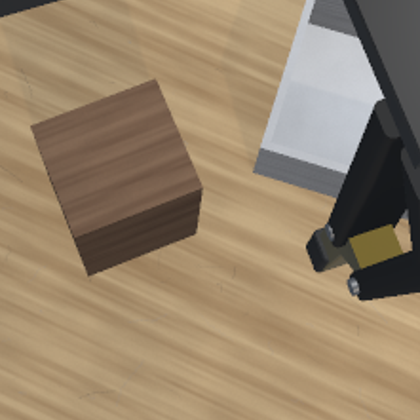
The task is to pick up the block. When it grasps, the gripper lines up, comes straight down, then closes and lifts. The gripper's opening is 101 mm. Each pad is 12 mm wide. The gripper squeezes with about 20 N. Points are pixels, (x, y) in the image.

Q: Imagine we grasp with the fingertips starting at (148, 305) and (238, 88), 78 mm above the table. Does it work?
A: No.
